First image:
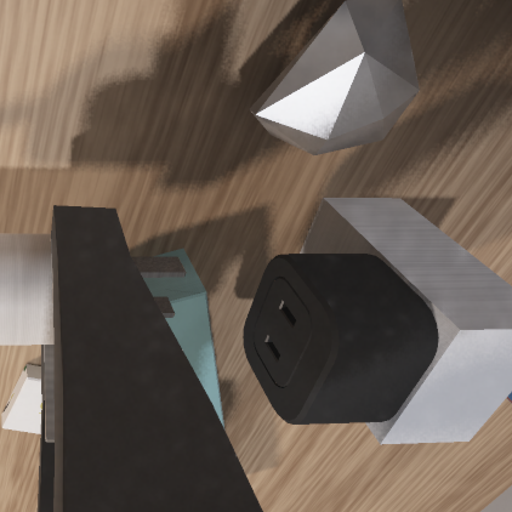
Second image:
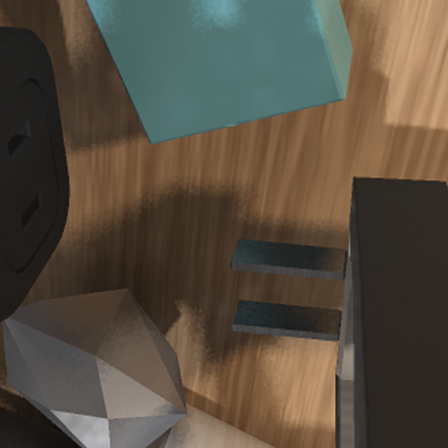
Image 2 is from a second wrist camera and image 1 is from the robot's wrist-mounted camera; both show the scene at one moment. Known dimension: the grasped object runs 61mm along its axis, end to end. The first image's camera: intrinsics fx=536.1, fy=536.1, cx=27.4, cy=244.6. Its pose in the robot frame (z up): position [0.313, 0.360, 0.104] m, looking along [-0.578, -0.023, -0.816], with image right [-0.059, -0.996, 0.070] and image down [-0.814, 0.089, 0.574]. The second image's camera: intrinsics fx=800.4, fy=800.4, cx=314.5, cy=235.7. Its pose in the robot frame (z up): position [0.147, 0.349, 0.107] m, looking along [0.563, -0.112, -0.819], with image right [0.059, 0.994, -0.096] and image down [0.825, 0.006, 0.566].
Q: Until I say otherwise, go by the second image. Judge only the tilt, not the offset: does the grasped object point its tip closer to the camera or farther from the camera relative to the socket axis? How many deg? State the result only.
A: 0 degrees
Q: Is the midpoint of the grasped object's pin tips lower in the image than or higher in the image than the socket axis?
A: lower
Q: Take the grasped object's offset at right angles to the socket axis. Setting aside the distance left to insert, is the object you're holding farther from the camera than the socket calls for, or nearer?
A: Farther
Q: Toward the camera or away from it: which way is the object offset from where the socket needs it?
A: Away
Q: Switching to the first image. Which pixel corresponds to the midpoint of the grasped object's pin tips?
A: (176, 287)
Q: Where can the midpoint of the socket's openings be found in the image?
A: (279, 331)
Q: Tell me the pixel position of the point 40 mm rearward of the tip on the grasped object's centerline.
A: (13, 288)
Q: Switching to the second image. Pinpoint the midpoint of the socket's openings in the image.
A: (26, 176)
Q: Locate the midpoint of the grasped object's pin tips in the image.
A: (233, 285)
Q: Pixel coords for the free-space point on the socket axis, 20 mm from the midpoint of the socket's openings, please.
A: (154, 188)
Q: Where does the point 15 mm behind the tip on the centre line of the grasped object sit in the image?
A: (325, 294)
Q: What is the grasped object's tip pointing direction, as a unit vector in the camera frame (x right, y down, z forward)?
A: [-0.99, -0.10, 0.05]
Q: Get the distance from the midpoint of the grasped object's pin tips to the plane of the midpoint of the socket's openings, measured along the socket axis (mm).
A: 32 mm
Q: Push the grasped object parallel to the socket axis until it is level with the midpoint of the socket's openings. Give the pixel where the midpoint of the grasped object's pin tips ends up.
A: (39, 265)
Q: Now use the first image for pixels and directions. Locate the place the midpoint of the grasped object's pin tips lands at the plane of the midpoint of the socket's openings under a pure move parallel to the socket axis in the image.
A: (302, 286)
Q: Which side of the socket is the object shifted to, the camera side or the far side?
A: The camera side, 12 mm.
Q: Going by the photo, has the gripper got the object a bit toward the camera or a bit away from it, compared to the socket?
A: A bit toward the camera, 12 mm.
